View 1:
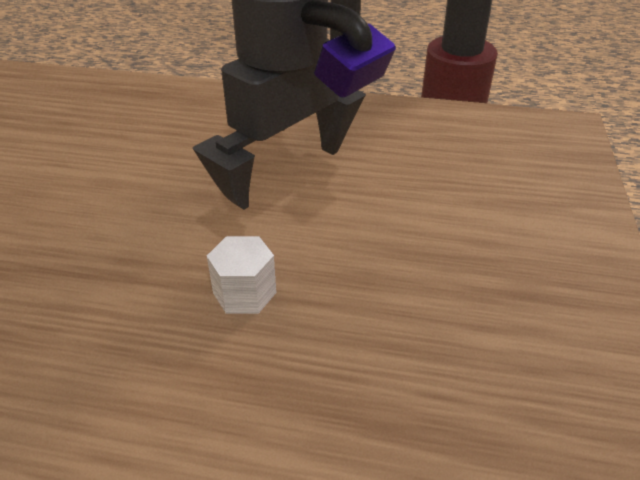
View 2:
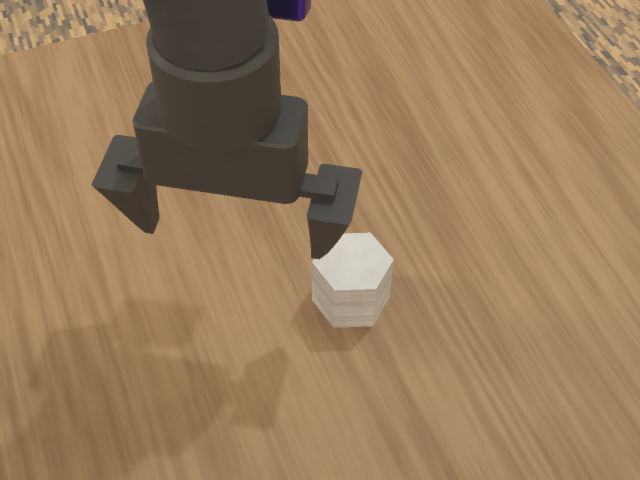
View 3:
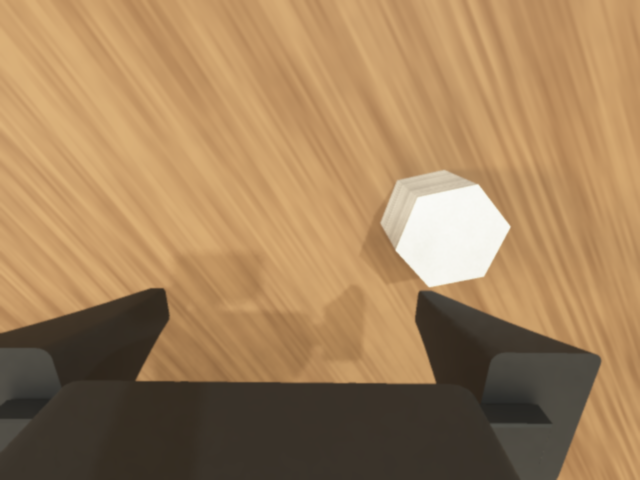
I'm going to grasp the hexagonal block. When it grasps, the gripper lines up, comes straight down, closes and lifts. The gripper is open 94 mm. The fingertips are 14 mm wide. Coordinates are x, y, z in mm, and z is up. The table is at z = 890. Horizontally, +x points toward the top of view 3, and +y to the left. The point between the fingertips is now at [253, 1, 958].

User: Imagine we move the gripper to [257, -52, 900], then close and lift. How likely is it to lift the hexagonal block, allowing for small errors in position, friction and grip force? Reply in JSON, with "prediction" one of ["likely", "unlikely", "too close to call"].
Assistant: {"prediction": "likely"}

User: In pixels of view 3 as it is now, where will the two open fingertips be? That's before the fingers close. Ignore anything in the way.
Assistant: [311, 240] and [485, 242]

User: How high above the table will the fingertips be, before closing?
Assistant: 10 mm
